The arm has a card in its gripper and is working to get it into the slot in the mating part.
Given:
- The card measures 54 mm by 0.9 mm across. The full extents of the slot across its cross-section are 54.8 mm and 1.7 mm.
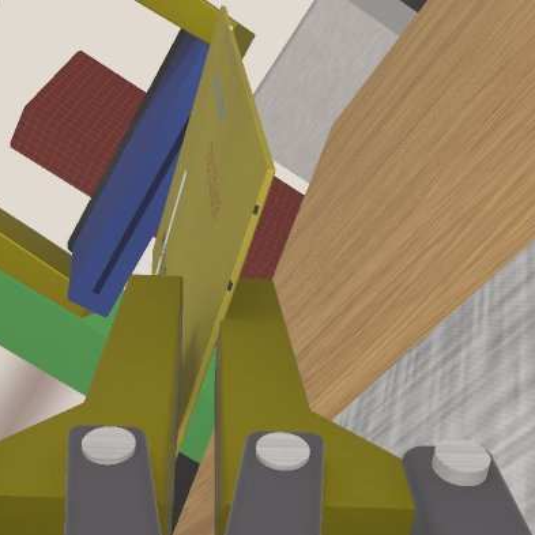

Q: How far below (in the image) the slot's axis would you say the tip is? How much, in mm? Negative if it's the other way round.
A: -12.4
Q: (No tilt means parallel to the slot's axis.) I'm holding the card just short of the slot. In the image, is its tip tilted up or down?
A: Up
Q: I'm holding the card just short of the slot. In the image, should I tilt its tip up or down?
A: Down
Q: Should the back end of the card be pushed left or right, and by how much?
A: Right, 3.9°
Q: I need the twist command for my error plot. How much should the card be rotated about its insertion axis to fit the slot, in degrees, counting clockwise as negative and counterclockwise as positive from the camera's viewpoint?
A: -14.6°
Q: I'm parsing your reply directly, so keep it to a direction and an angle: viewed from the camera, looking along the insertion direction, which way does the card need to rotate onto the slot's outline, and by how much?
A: clockwise 14.6°
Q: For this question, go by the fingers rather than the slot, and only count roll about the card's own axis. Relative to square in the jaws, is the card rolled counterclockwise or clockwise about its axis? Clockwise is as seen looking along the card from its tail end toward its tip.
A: clockwise
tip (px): (186, 138)
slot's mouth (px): (152, 190)
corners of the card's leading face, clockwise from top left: (219, 12), (223, 13), (157, 246), (154, 245)
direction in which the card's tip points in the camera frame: [-0.03, -0.52, 0.85]
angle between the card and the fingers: 3.6°
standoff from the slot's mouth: 5.6 mm
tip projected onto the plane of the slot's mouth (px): (183, 132)
